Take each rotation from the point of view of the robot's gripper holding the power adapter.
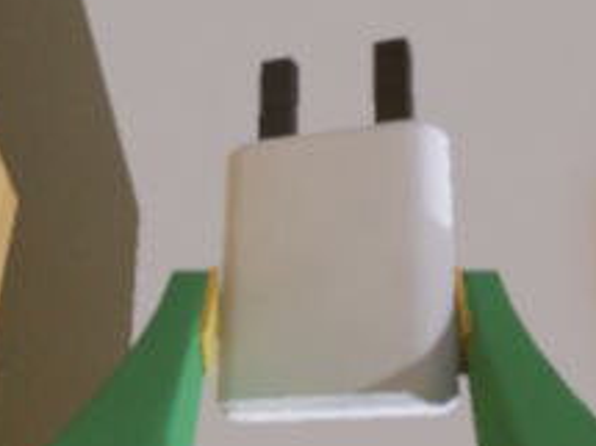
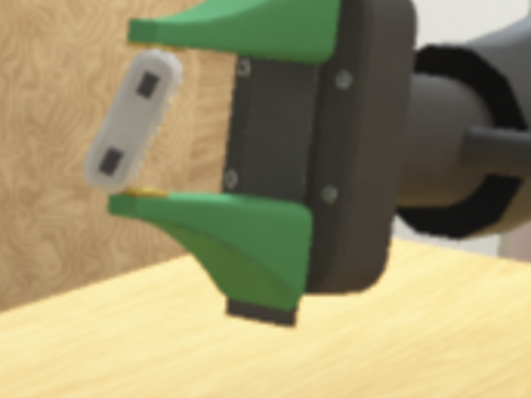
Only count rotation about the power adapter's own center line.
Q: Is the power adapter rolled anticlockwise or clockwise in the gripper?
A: Anticlockwise

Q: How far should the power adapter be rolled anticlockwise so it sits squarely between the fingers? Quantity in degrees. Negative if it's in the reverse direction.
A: -19

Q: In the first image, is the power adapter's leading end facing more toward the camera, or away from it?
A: Away
